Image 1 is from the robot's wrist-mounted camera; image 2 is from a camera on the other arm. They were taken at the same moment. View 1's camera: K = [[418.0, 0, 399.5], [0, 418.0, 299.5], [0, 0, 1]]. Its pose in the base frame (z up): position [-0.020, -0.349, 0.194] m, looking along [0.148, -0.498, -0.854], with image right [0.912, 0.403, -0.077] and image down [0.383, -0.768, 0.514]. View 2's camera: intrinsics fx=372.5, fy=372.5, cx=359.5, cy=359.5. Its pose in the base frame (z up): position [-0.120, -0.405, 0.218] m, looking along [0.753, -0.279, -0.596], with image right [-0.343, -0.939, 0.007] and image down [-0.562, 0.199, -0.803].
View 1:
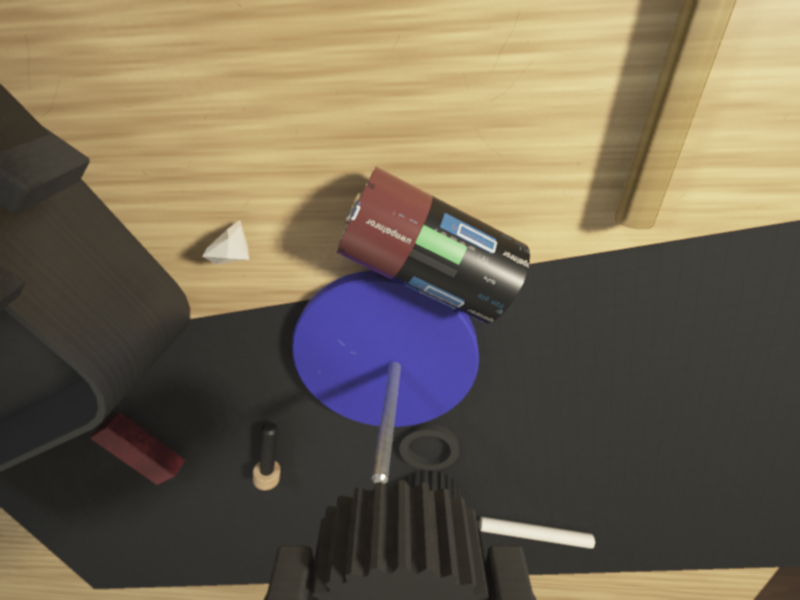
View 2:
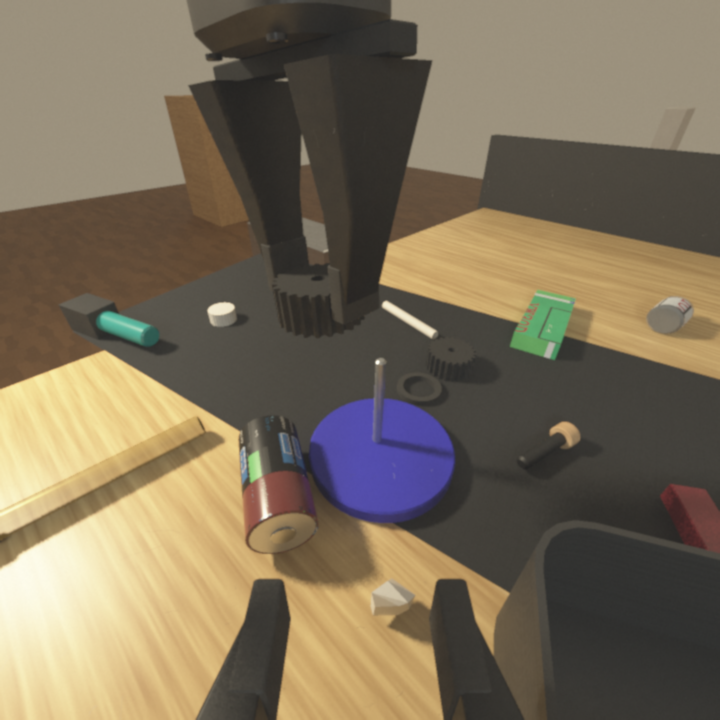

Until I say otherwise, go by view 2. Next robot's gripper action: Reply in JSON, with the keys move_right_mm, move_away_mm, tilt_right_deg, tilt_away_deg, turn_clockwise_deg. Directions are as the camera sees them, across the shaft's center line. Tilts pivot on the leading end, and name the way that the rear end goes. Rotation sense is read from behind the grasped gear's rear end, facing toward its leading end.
{"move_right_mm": 26.8, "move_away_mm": 12.4, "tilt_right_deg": 3, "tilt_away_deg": -3, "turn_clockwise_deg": 0}
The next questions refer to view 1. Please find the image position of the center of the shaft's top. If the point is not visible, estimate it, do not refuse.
[379, 481]
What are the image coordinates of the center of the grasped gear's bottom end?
[399, 530]
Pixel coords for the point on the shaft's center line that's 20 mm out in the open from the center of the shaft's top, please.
[371, 542]
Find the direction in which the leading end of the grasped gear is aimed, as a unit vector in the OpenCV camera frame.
[0.00, -0.51, 0.86]
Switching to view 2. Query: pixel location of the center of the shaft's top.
[381, 359]
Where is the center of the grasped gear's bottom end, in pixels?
[322, 316]
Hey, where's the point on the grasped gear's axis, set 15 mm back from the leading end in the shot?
[318, 283]
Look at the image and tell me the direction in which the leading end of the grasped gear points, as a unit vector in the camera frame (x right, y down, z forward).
[0.05, 0.83, 0.55]
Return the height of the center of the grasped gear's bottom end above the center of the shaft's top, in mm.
32.0 mm
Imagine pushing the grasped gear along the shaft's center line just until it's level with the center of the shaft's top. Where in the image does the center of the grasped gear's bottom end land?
[325, 375]
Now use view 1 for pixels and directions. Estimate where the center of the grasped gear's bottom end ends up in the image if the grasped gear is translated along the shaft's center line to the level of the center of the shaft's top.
[408, 423]
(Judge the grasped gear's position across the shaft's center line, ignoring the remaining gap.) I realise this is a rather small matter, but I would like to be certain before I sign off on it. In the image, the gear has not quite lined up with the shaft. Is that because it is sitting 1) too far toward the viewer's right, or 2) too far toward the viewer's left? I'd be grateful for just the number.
1
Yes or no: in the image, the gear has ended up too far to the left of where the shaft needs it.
No
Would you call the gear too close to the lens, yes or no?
Yes
